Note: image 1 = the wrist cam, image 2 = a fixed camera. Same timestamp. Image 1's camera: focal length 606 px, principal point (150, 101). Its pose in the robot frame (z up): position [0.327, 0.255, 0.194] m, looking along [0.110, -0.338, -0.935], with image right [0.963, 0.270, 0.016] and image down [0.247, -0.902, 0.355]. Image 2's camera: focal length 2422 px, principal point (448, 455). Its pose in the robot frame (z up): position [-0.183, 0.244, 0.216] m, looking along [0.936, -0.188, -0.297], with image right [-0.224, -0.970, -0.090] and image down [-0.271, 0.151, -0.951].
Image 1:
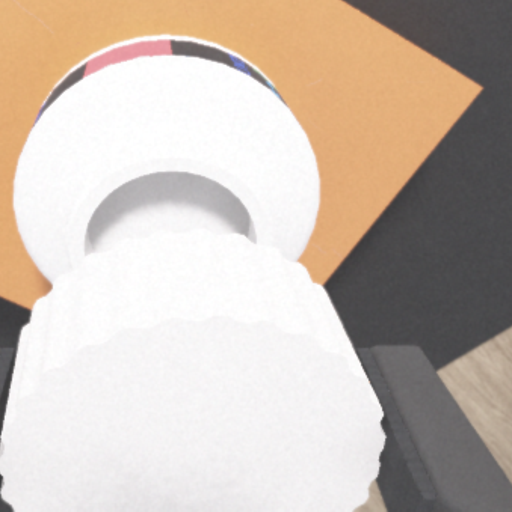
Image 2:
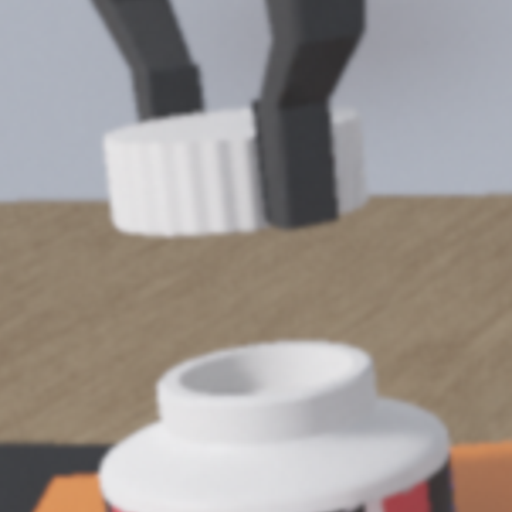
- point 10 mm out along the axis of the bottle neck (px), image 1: (172, 274)
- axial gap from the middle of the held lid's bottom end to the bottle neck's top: 37.5 mm
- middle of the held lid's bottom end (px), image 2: (242, 211)
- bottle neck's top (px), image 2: (265, 370)
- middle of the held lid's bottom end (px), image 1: (180, 364)
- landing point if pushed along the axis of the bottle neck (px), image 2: (260, 371)
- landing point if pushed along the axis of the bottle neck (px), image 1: (170, 243)
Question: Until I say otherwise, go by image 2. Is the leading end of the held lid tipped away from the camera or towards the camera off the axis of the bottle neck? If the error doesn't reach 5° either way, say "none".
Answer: none
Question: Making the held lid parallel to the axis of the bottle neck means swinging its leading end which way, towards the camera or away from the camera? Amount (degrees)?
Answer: away, 3°
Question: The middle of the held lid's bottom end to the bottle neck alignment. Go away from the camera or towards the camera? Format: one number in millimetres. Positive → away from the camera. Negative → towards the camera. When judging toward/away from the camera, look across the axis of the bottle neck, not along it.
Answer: +0.4
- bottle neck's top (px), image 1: (170, 248)
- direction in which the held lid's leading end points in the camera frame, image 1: [-0.05, -0.38, 0.92]
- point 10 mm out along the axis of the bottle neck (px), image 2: (260, 328)
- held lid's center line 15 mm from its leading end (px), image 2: (235, 144)
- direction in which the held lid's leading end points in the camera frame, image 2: [0.08, 0.96, 0.25]
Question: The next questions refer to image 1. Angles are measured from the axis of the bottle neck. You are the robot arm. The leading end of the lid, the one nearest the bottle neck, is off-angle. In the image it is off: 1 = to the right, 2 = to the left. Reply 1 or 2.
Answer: 2
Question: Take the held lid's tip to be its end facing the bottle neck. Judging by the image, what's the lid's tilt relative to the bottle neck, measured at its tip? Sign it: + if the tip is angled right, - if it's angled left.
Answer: -2°
